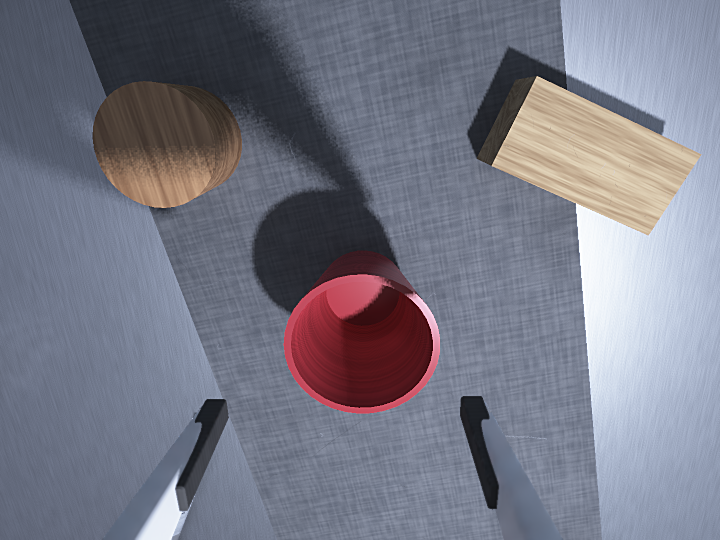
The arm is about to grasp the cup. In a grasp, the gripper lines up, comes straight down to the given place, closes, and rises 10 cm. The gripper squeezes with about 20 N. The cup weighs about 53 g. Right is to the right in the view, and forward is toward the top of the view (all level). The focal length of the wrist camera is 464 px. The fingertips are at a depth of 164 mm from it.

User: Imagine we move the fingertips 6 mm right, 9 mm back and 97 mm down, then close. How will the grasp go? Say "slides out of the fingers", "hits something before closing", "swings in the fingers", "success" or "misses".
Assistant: success
